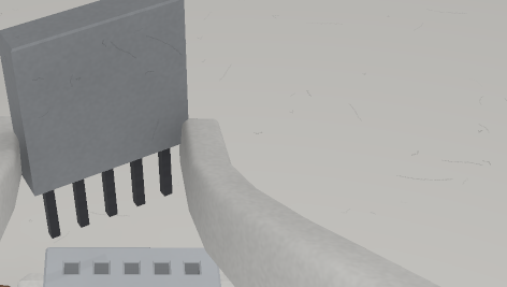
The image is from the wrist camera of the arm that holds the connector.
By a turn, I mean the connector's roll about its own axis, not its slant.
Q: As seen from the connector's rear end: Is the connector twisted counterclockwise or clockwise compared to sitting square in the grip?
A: counterclockwise
